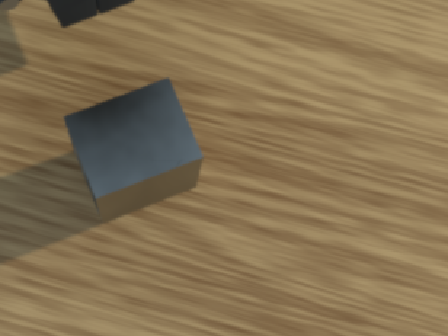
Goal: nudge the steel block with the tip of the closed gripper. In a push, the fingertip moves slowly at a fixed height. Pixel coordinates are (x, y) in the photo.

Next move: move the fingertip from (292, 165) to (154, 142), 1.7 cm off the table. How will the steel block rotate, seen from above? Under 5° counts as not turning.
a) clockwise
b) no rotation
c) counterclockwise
b
